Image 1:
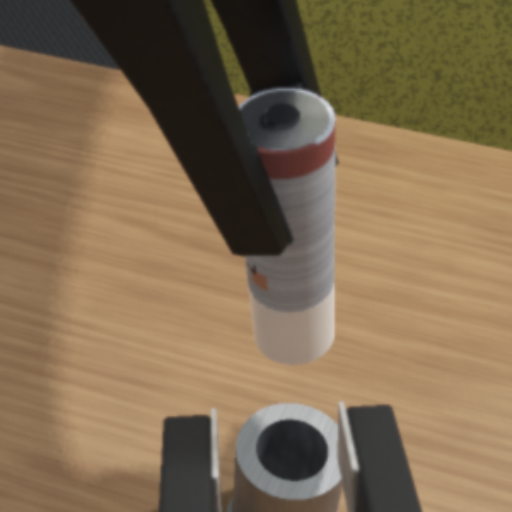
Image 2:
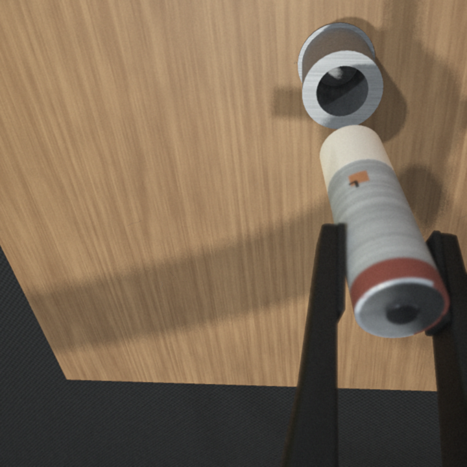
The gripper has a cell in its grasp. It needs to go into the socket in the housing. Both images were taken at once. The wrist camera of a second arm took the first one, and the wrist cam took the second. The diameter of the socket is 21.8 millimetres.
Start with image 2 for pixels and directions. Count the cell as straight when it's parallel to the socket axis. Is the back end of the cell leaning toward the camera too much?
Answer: No
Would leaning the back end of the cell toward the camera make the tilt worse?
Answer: No
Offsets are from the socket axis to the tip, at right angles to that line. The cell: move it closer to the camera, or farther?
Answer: Closer
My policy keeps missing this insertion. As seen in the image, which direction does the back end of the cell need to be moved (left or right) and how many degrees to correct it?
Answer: Left, 3.3 degrees
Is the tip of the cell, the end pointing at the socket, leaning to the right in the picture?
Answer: No
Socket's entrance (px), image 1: (292, 449)
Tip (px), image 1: (293, 332)
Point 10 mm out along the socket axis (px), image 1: (294, 429)
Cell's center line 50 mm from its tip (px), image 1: (286, 191)
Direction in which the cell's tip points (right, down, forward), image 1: [0.08, 0.67, 0.74]
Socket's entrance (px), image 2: (342, 91)
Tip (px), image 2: (350, 152)
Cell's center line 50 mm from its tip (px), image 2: (382, 251)
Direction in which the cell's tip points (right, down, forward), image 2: [0.03, -0.65, 0.76]
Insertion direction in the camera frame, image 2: [0.12, -0.58, 0.81]
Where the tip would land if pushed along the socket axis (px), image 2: (340, 100)
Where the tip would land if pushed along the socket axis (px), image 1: (280, 443)
